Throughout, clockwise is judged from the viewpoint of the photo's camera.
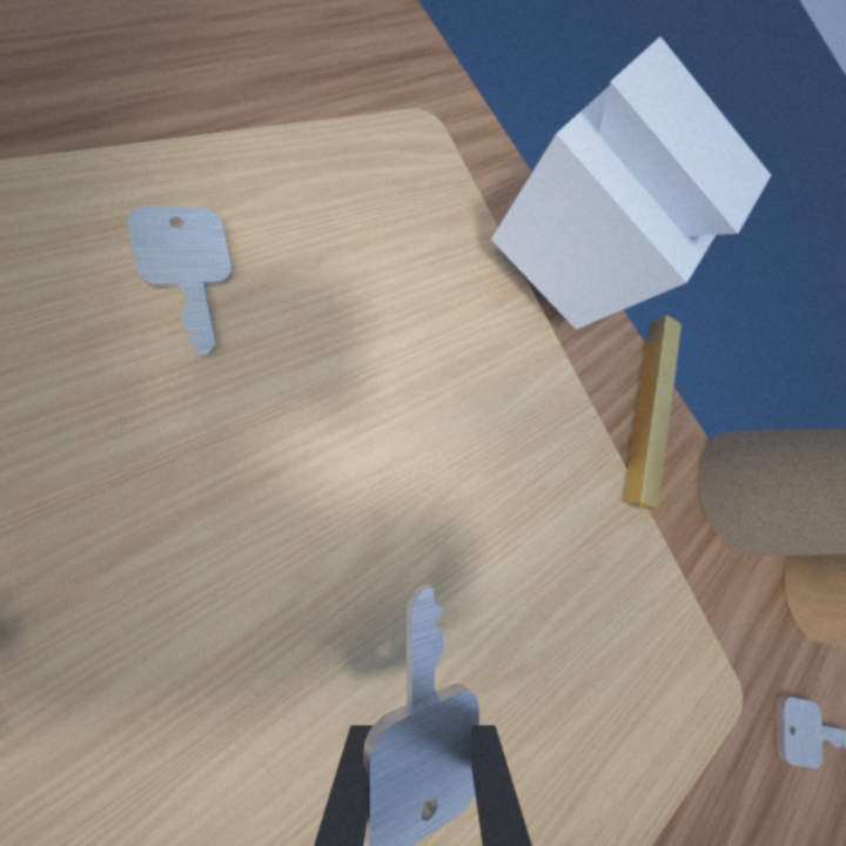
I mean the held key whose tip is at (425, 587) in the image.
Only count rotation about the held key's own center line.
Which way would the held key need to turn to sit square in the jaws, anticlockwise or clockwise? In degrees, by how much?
32° clockwise

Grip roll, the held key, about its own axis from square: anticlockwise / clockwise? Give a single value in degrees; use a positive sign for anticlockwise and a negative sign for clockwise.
32
